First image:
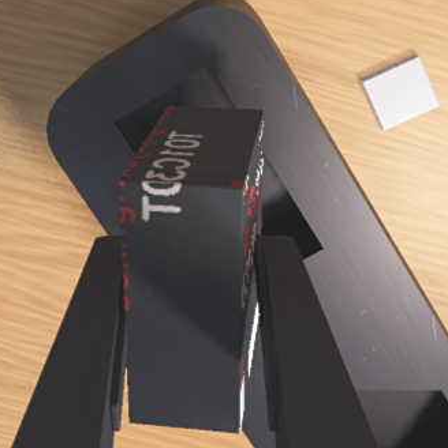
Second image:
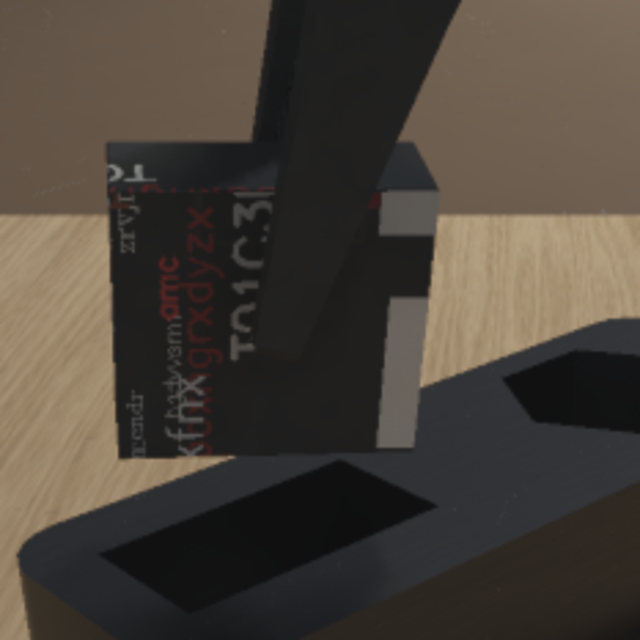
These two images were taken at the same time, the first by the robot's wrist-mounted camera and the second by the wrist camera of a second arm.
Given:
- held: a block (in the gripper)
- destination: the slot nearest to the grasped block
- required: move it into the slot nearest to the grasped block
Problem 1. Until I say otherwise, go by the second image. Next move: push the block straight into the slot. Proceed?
No. Swing the block's tail end 4.5° to the left and 5.9° further from the camera, pivoting on its leading end. Roll it 31.9° anticlockwise, as seen from its tail end. Then guide it straight in.
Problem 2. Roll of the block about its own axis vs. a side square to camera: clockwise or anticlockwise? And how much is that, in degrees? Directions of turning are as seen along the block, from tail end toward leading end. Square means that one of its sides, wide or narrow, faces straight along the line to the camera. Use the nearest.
7.1° anticlockwise
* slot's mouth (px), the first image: (220, 186)
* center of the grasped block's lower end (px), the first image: (215, 210)
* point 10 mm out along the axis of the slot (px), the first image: (219, 200)
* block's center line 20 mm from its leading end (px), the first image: (201, 253)
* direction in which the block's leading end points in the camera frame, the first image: [0.16, -0.33, 0.93]
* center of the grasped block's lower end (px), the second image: (260, 425)
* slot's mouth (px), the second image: (271, 529)
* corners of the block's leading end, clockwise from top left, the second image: (114, 398), (391, 392), (412, 452), (118, 460)
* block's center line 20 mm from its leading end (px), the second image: (264, 308)
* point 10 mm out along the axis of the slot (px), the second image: (268, 475)
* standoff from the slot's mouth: 19.3 mm
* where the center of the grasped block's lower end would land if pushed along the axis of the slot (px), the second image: (266, 532)
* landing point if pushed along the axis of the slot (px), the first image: (217, 182)
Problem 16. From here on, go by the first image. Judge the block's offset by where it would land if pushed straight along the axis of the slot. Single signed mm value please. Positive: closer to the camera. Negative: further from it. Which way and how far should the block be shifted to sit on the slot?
-0.9
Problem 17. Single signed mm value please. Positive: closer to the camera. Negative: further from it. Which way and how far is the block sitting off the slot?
0.9
